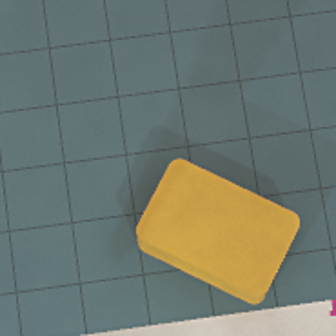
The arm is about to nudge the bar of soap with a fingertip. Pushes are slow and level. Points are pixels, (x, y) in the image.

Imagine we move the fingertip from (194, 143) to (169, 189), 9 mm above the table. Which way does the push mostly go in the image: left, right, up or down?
down

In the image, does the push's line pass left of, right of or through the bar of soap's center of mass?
Left of it

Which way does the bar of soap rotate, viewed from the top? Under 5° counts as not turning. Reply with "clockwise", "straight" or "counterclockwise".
counterclockwise
